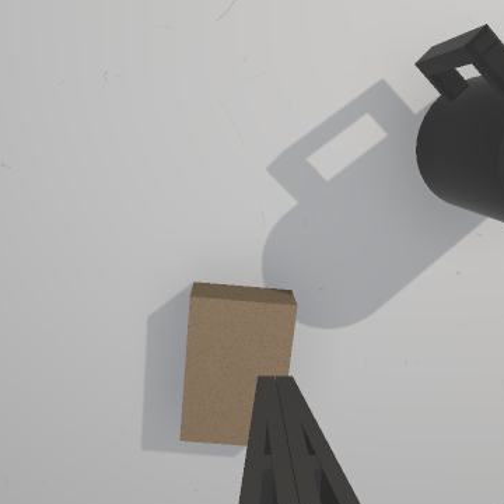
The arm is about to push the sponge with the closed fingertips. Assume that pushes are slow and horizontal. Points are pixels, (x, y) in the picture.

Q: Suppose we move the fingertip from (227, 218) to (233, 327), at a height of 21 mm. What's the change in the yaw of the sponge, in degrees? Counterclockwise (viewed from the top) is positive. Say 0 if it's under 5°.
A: 0
